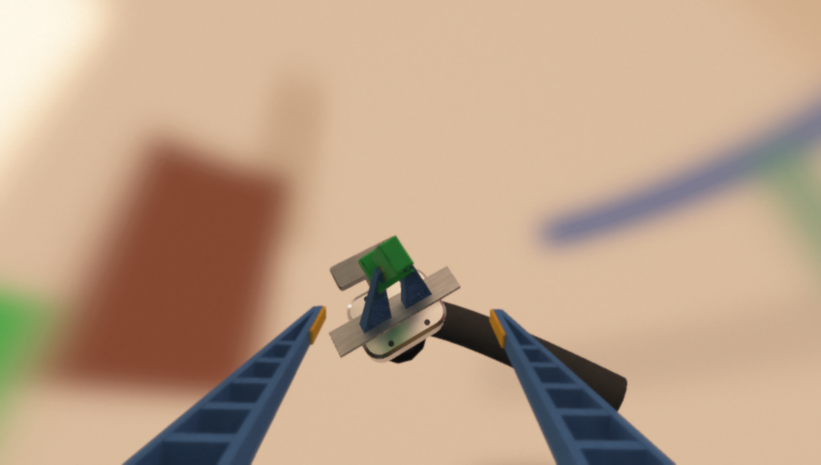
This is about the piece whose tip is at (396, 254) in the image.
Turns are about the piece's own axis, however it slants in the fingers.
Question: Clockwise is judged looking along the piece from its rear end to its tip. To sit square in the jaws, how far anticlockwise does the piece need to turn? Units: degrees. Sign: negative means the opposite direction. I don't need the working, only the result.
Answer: +4.6
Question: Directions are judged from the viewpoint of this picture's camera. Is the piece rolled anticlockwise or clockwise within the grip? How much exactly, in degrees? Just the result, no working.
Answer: 4.6 deg anticlockwise
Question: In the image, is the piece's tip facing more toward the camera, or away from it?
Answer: toward
